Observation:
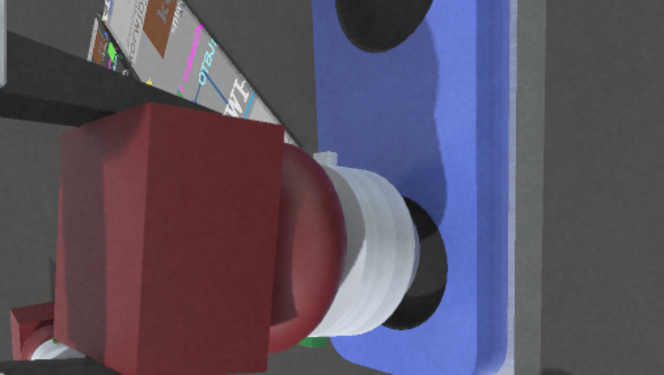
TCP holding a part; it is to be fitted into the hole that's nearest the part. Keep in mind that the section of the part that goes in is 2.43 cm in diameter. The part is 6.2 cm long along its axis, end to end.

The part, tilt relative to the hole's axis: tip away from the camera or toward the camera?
away

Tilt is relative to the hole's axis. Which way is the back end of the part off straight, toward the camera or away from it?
Toward the camera, by 5°.

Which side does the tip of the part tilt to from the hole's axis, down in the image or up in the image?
down

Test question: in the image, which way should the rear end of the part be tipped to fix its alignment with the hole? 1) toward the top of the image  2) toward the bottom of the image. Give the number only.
2

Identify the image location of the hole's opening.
(391, 263)

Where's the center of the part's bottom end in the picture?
(373, 254)

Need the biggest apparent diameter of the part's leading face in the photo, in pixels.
113 px

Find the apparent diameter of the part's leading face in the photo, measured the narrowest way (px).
86 px

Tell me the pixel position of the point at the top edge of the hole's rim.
(380, 198)

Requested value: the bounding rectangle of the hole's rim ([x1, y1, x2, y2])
[346, 197, 444, 327]

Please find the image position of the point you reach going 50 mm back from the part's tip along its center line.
(159, 243)

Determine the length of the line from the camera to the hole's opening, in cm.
14.3 cm

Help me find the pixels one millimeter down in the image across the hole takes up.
4.7

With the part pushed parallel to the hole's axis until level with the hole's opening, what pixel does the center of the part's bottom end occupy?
(393, 251)
